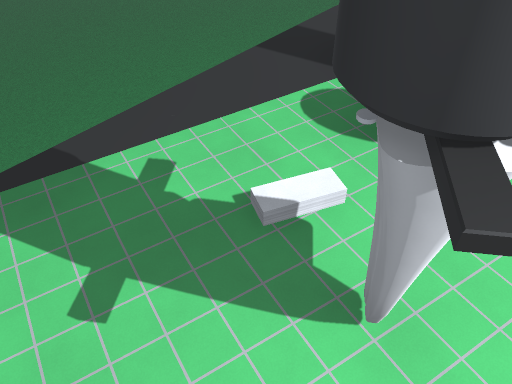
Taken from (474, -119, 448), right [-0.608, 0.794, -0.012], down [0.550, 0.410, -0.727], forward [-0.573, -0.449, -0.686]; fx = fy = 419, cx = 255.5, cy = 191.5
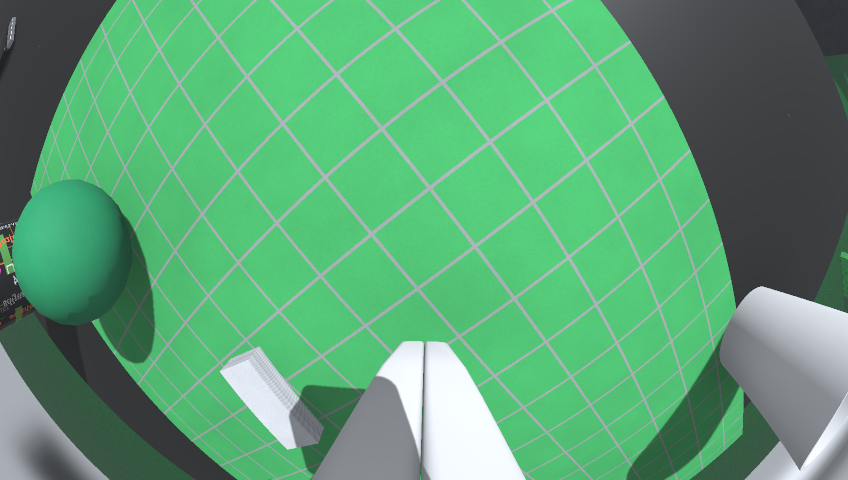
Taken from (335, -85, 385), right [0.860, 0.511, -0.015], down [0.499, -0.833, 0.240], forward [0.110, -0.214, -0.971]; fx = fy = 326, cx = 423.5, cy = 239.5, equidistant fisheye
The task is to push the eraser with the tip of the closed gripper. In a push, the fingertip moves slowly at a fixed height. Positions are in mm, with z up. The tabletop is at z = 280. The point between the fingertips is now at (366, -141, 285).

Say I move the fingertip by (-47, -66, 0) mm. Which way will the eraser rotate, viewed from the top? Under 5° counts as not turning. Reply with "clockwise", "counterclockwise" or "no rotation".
counterclockwise

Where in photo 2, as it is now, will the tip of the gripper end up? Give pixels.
(257, 395)

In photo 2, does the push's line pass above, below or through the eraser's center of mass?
Above it

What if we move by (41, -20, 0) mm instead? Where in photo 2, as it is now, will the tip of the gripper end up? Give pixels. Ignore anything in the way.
(483, 419)

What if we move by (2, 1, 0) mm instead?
(429, 347)
